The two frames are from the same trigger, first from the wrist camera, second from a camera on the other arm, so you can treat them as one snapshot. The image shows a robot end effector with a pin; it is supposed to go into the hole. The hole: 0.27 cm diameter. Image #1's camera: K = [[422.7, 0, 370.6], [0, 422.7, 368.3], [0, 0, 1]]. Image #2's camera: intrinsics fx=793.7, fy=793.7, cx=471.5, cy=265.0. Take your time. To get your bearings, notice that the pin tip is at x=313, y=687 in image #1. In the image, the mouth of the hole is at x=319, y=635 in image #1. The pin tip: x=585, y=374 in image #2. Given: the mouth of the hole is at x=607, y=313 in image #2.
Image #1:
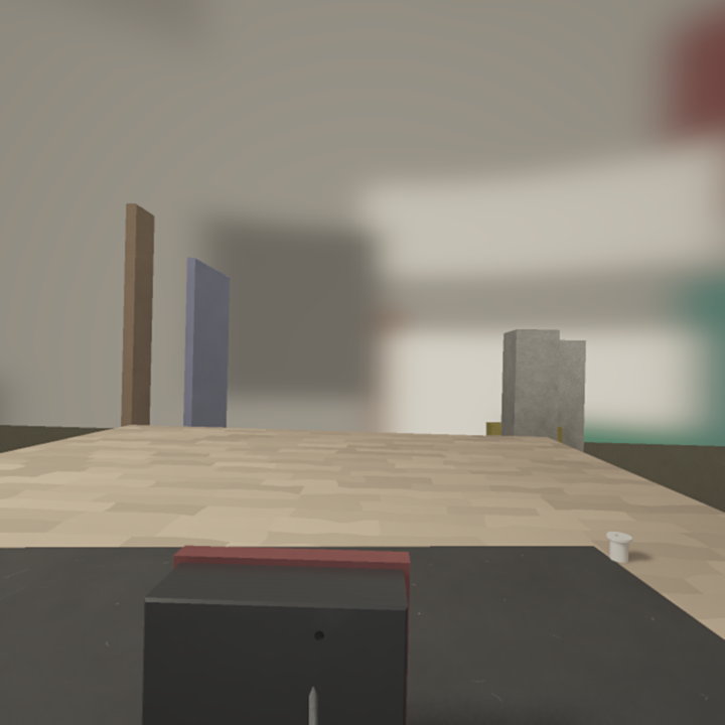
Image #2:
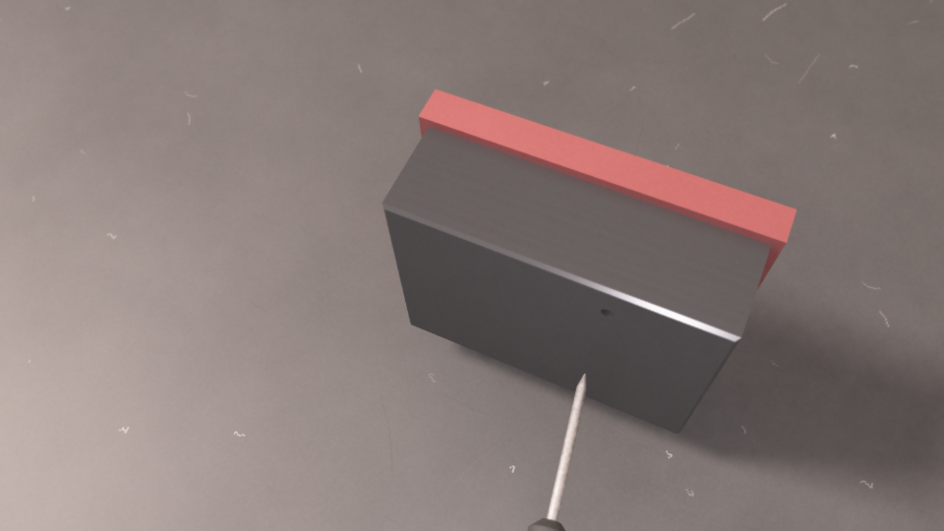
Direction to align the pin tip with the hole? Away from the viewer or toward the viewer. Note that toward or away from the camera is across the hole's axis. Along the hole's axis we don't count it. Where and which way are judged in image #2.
toward
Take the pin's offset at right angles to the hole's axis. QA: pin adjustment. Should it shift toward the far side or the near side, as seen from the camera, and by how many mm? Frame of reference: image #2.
Near side, 5.6 mm
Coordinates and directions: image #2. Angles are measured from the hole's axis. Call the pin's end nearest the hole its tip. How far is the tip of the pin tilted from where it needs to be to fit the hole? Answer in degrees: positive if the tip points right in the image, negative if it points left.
-9°
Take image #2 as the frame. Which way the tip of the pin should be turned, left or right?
It should be turned to the right.
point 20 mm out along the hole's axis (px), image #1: x=307, y=690
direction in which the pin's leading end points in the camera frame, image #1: [-0.14, 0.01, 0.99]
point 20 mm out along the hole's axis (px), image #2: x=570, y=401
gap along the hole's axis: 11.5 mm
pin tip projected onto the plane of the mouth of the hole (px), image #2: x=605, y=325
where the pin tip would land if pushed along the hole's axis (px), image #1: x=319, y=655
